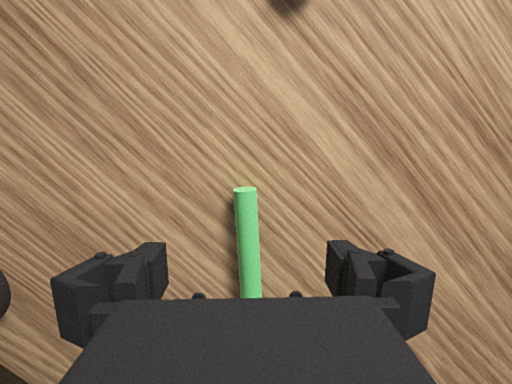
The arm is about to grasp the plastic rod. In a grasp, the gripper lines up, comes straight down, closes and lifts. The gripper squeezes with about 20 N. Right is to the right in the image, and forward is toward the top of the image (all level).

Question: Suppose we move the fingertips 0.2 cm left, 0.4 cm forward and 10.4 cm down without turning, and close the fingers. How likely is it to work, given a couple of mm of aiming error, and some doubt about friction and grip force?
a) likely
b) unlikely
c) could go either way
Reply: b

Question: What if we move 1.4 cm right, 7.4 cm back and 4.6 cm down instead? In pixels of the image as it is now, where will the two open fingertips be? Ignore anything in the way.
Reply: [210, 323] and [321, 321]

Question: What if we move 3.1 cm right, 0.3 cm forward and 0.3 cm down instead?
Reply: [227, 254] and [380, 252]

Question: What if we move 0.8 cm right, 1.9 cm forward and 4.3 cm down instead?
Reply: [196, 206] and [320, 205]

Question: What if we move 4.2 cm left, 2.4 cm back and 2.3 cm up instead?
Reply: [65, 335] and [247, 331]
